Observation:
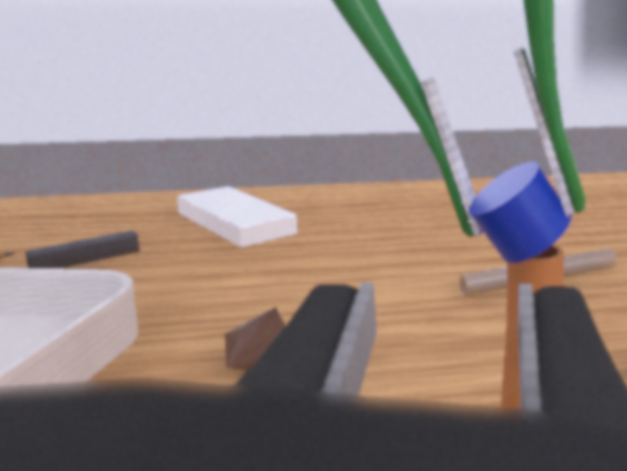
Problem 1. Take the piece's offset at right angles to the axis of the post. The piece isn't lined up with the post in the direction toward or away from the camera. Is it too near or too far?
Too near

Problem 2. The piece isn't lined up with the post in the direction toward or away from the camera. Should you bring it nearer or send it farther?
Farther

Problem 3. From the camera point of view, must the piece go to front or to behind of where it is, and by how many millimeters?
To behind, 4.8 mm

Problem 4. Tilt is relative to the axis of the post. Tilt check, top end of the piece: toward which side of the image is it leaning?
Left

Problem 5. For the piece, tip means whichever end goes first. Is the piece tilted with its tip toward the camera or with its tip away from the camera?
It's tilted 8° with its tip away from the camera.

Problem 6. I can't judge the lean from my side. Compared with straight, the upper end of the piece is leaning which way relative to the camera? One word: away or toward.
toward

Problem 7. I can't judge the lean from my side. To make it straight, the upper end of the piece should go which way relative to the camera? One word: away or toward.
away
